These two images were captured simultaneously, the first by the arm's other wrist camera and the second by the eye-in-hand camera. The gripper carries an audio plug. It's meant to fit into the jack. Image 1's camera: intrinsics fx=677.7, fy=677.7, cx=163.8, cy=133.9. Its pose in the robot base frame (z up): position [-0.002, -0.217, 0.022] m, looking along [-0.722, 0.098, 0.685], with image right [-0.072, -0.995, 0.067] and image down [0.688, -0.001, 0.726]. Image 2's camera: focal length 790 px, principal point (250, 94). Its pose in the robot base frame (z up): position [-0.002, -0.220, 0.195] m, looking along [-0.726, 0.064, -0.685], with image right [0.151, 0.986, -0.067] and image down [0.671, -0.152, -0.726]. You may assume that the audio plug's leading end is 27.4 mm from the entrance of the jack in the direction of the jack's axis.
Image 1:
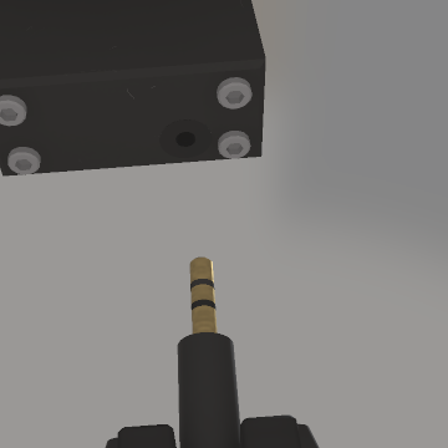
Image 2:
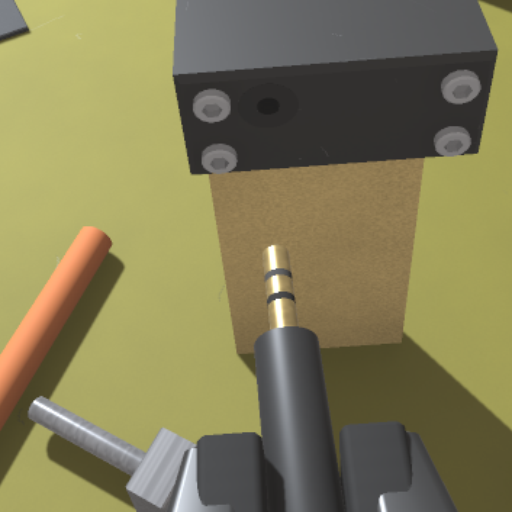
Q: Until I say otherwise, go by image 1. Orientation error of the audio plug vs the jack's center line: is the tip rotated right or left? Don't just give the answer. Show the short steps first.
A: Tip at (201, 261)
20 mm back along its center line: (207, 388)
If it were straight, that would be at (213, 385)
The difference has a component of 5.5 px left
At about 7.56 px/mm, that's 5.5 / 7.56 = 0.7 mm
Its rear end leans asin(0.7 / 20) = 2° that way, so its tip points right
Answer: right

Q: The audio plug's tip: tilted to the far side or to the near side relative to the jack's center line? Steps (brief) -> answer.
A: If it were straight, the audio plug would be seen about 54° from end-on
It's seen about 56° from end-on
Its rear end leans 56 - 54 = 2° to the far side, so its tip points to the near side
Answer: near side

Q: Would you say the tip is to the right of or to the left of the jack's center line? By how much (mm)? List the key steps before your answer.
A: Tip at (201, 261), jack at (185, 139)
Gap along the axis ≈ 27.4 mm
Pushed straight in, it lands at (189, 138)
Its miss has a component of 3.4 px right
Scale that way ≈ 5.47 px/mm
Offset = 3.4 / 5.47 = 0.6 mm
Answer: 0.6 mm right
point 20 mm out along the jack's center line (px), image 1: (193, 224)
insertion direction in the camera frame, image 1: [-0.04, -0.68, 0.73]
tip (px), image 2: (275, 250)
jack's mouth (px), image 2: (268, 106)
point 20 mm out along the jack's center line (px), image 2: (276, 205)
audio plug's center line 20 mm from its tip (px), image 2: (292, 391)
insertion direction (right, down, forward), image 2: [-0.04, -0.68, 0.73]
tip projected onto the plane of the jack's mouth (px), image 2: (264, 107)
